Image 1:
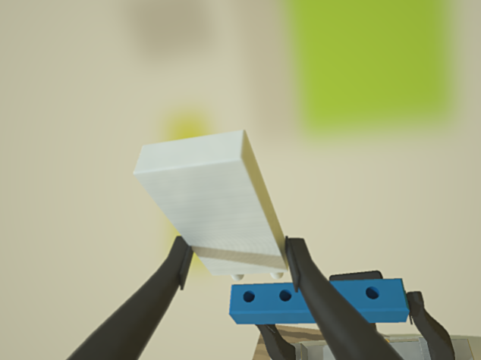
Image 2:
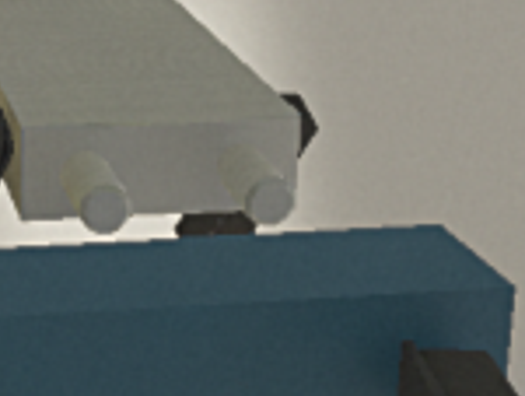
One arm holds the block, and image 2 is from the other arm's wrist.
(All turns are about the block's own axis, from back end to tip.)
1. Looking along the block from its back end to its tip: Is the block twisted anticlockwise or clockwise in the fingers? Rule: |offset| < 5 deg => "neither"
neither

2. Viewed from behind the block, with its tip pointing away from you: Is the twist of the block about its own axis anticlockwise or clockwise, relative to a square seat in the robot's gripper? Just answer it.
clockwise

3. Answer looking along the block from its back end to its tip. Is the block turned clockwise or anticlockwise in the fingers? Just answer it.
clockwise
